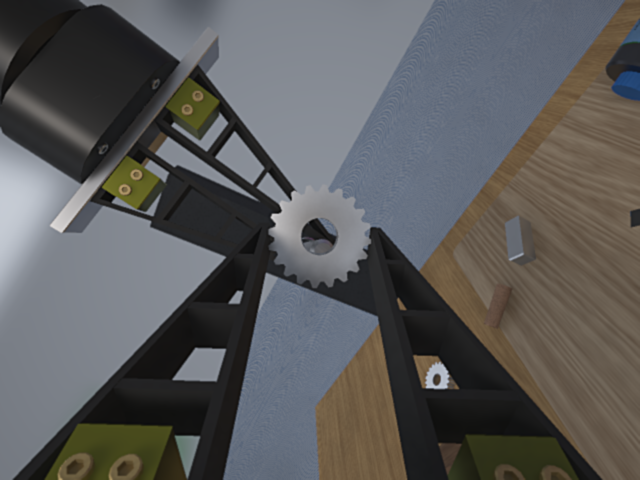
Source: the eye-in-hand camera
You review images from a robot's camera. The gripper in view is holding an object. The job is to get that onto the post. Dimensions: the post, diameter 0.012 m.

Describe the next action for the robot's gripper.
Tilt the object's rear end 10.5° right and 5.1° up in the image, pivoting on its leading end. Move the object 6.2 mm right and 6.4 mm down in the image. Then guide it straight on.
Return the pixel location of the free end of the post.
(323, 251)
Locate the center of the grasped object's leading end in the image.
(319, 235)
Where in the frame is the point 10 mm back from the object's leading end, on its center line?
(319, 236)
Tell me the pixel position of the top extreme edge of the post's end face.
(323, 242)
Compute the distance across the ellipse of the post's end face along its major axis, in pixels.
18
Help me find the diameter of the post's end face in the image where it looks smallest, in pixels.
17
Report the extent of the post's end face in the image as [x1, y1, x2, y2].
[314, 242, 331, 260]
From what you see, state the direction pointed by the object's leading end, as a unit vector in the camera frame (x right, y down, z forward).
[-0.02, -0.05, 1.00]
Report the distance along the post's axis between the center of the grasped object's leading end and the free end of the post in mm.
Hard to tell from nearly end-on: roughly 8 to 26 mm. A side view would help.
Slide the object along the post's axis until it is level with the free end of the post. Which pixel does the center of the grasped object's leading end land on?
(310, 238)
